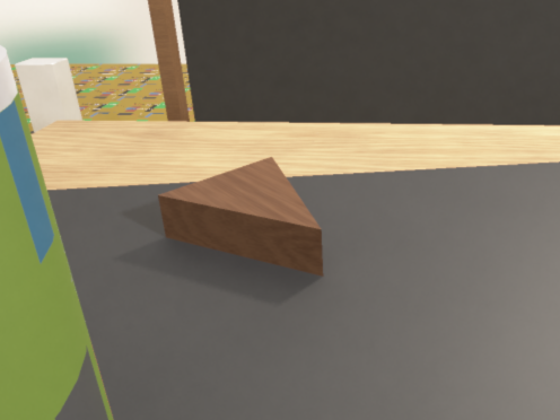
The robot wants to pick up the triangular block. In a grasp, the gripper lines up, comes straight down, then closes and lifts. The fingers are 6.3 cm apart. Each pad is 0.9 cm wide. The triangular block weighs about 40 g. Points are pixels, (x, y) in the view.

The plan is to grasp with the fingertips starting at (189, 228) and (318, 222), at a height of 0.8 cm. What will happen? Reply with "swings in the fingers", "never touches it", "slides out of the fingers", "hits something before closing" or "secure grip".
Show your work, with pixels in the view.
Way in: a finger hits the triangular block at (183, 201).
Answer: hits something before closing
